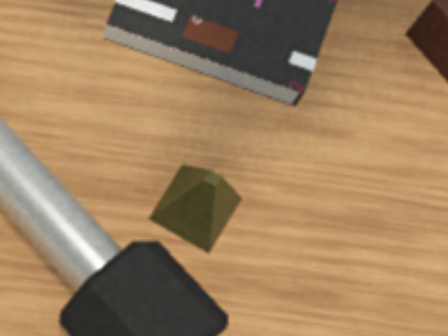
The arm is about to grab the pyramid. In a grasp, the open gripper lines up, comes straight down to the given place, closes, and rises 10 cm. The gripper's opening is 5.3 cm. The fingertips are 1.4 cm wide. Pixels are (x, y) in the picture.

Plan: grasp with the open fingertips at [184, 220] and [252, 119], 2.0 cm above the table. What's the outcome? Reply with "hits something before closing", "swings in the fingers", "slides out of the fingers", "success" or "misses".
success
